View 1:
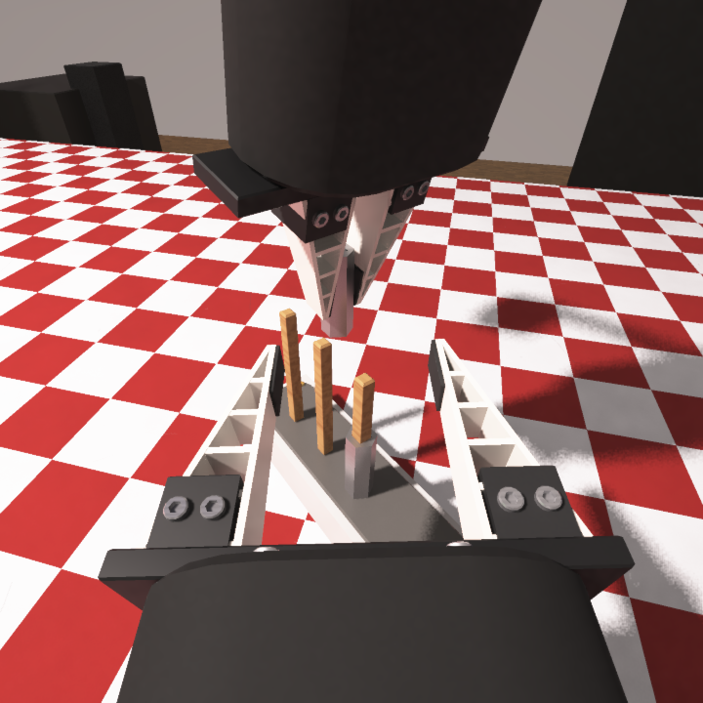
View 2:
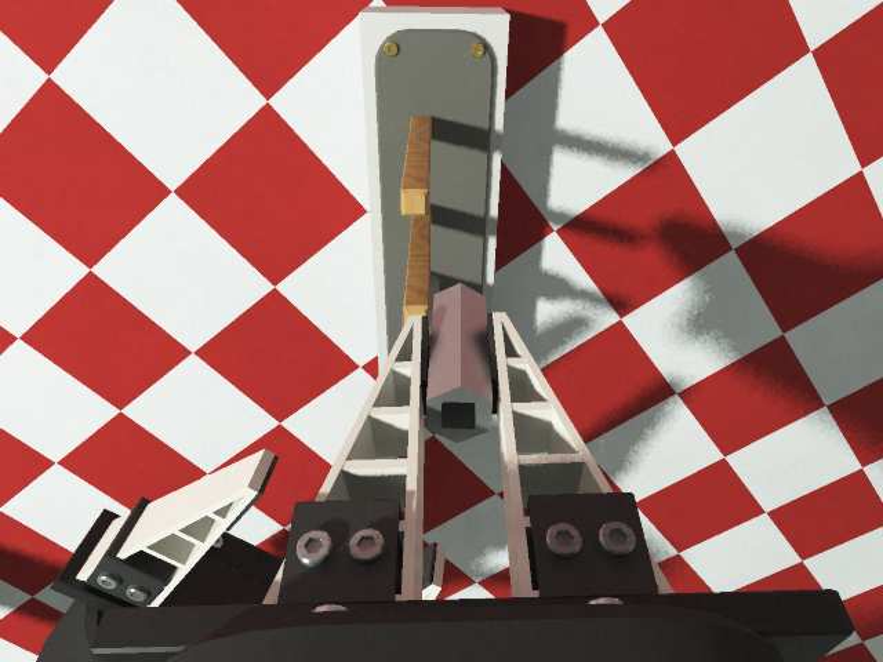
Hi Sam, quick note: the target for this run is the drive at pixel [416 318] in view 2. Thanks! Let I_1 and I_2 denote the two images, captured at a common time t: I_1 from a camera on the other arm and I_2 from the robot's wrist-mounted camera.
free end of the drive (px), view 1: (322, 341)
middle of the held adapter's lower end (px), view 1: (337, 328)
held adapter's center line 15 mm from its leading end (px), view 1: (336, 301)
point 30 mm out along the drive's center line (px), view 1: (320, 281)
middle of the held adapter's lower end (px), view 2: (459, 307)
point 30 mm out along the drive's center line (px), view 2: (412, 391)
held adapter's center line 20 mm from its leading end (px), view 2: (458, 355)
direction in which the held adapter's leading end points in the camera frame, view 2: [0.02, -0.55, 0.83]
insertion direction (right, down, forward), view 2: [-0.02, -0.53, 0.85]
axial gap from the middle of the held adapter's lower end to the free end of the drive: 0.05 cm
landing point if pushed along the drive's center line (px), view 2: (458, 306)
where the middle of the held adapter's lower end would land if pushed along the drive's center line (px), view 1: (337, 329)
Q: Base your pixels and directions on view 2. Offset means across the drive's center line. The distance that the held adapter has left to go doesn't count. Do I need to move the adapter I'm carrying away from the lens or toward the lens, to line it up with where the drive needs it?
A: I need to move it away from the lens.
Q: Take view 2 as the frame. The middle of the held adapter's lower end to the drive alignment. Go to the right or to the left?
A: left
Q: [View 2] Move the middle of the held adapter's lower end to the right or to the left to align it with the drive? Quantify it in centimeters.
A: left, 1.06 cm
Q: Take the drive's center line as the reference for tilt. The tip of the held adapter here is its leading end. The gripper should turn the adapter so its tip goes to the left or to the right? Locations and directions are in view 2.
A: So the tip goes to the left.
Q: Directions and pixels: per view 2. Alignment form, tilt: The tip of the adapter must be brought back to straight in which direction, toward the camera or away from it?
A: The tip must be brought back 2° away from the camera.
